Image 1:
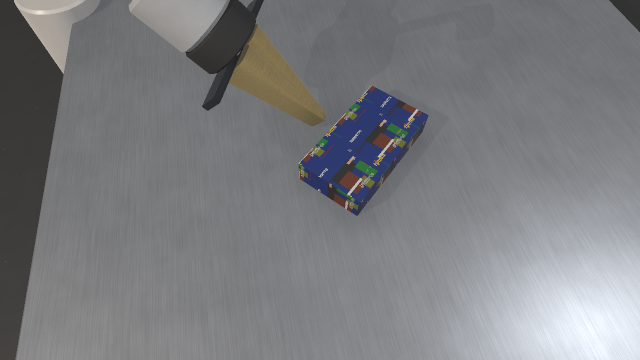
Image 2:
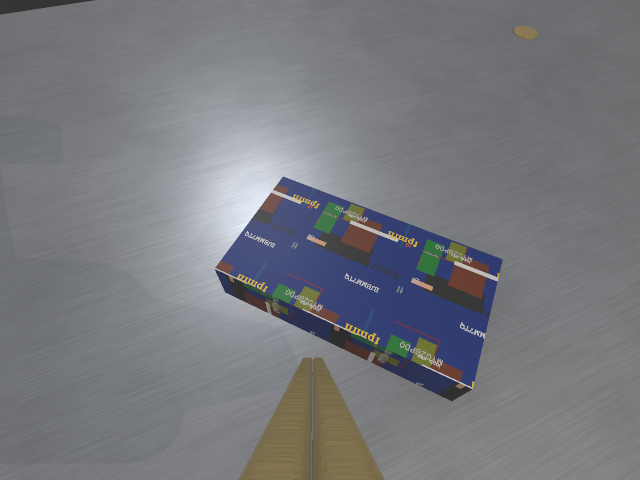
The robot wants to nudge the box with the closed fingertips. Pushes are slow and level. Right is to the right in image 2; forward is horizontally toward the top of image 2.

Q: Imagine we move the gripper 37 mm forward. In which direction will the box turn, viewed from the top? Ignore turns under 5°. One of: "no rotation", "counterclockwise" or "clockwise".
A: clockwise

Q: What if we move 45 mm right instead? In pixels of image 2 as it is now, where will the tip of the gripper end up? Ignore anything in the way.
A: (421, 376)
